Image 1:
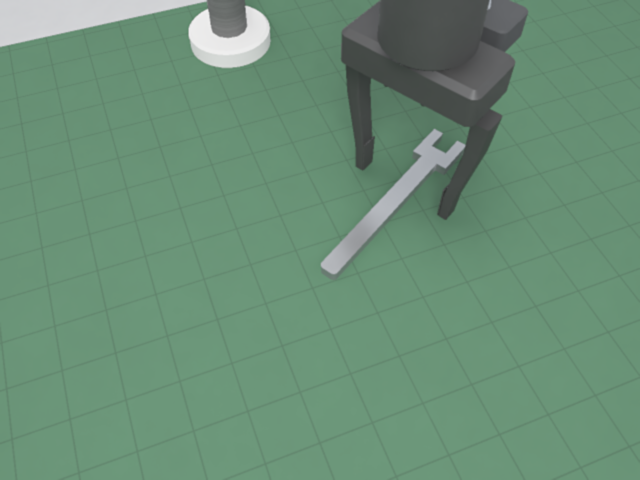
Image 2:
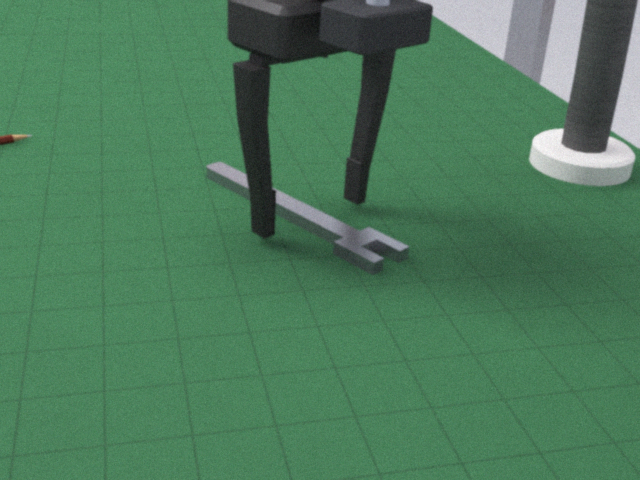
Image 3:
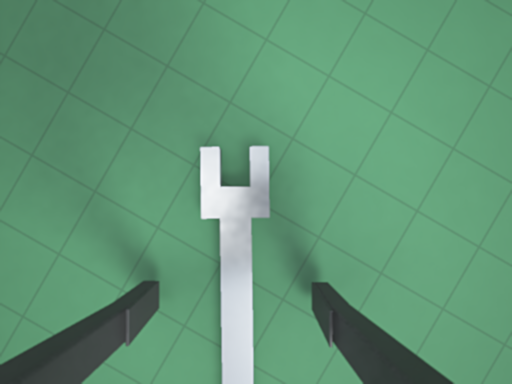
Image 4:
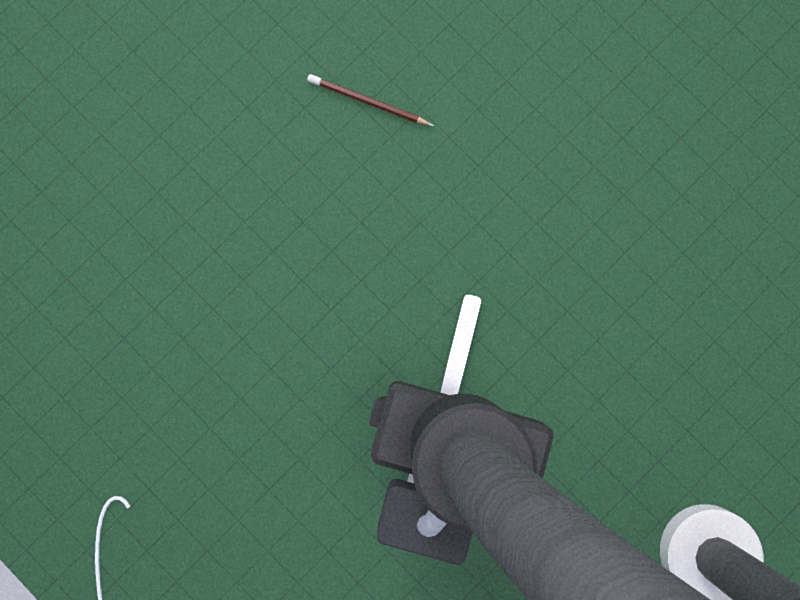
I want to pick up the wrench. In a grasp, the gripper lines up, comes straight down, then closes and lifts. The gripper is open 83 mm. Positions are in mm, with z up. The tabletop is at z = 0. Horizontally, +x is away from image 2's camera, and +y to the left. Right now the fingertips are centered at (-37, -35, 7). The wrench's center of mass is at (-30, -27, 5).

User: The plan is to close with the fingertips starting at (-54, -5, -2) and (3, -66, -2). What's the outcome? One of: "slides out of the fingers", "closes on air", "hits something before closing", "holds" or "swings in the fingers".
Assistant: hits something before closing
